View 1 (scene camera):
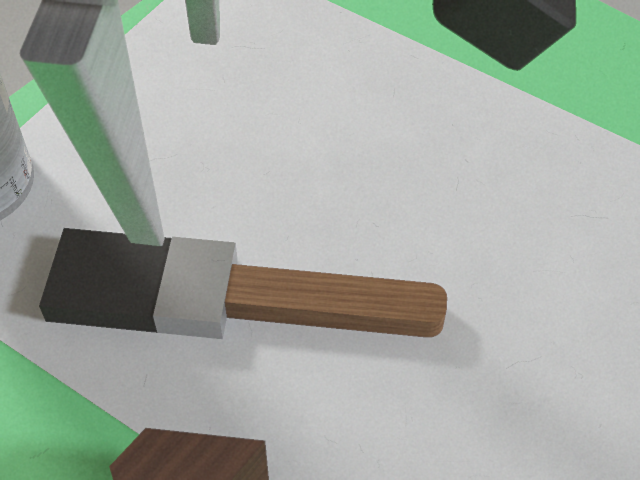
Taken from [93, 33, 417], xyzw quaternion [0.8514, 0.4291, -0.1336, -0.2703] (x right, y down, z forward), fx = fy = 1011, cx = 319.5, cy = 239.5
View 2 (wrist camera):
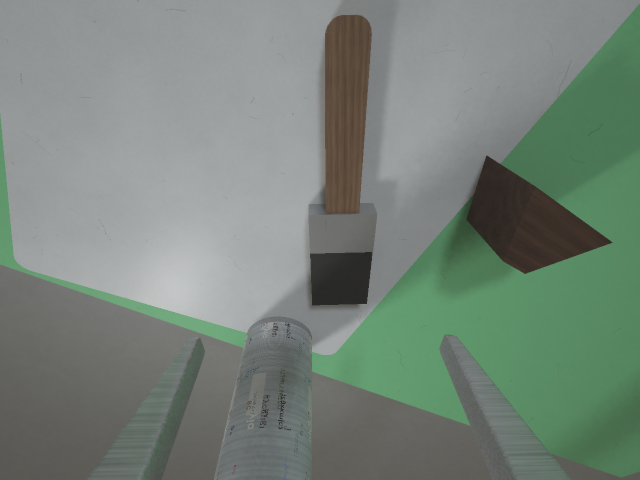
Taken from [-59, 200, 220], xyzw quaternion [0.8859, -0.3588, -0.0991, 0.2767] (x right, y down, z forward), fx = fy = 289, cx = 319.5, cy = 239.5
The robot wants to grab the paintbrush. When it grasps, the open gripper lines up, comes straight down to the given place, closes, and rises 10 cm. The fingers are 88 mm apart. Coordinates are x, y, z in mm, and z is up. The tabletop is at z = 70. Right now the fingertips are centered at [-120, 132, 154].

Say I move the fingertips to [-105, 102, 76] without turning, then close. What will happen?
It's held firmly, and lifts cleanly.

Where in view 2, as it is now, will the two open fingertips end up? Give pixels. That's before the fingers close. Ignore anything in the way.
[298, 245] and [440, 244]
